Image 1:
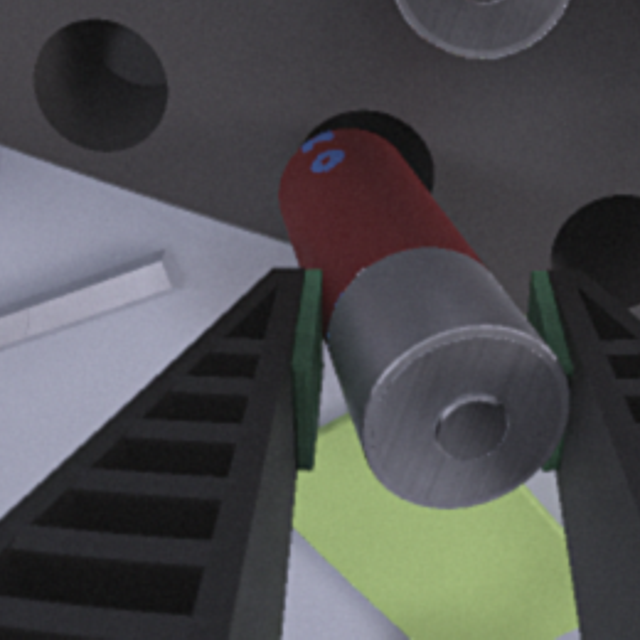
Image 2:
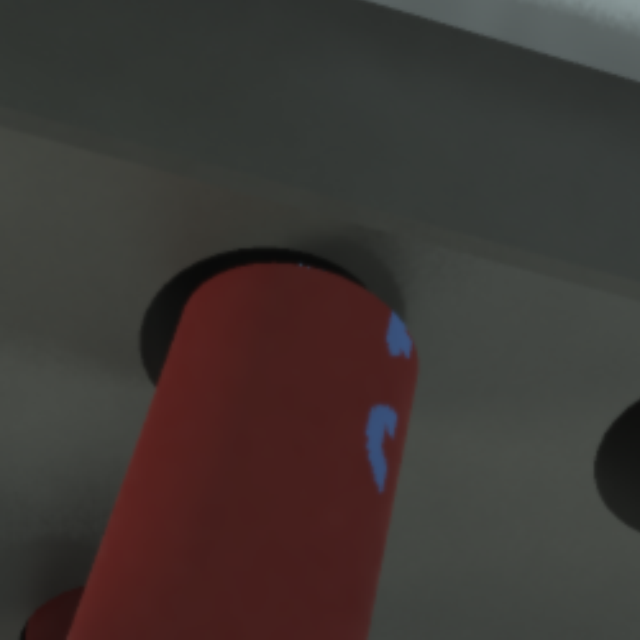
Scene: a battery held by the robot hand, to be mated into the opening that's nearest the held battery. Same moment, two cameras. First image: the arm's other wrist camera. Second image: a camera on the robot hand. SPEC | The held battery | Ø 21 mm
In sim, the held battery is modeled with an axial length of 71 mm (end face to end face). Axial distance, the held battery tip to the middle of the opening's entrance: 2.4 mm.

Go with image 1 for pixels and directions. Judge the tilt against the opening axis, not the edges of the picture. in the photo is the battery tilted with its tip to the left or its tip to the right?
left

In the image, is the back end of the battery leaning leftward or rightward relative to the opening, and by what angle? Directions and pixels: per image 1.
Rightward, 12°

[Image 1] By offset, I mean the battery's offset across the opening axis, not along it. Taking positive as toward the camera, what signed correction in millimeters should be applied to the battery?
+2.1 mm

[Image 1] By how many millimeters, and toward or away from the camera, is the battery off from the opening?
2.1 mm away from the camera.

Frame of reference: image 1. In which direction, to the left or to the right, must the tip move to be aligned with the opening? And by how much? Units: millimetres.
Right, 2.8 mm

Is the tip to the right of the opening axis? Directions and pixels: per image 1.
No

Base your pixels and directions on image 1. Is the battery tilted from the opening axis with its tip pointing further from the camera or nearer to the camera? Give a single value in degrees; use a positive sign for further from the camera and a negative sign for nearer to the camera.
7

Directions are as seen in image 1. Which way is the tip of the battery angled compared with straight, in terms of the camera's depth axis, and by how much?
Away from the camera, 7°

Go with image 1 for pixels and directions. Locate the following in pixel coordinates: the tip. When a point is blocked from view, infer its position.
(344, 192)

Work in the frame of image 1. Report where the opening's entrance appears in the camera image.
(364, 175)

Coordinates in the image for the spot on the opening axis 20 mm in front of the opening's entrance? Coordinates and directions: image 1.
(360, 233)

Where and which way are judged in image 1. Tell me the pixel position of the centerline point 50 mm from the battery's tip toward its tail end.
(420, 333)

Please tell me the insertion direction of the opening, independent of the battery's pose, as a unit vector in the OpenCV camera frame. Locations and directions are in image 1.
[0.00, -0.30, 0.95]

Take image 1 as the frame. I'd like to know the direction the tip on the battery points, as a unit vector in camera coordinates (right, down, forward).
[-0.21, -0.20, 0.96]

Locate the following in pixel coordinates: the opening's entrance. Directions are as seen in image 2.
(265, 345)

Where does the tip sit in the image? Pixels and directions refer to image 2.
(299, 347)

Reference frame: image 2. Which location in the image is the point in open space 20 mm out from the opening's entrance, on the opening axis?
(262, 521)

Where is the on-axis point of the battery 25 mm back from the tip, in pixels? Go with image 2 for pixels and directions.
(231, 597)

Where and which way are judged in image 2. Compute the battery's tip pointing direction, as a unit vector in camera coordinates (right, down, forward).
[0.21, -0.59, 0.78]

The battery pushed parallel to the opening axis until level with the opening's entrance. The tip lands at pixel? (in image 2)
(298, 329)

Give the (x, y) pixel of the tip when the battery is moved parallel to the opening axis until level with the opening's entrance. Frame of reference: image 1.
(345, 186)

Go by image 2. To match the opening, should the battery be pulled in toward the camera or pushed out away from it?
Pushed out

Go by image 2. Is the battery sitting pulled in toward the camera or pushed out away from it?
Pulled in toward the camera, 1.9 mm.
